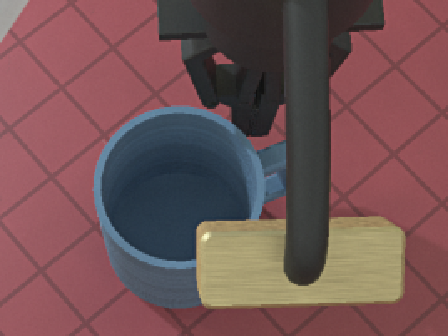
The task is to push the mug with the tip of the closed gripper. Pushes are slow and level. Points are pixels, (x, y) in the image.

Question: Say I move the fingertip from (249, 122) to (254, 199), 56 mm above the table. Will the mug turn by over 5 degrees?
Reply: Yes
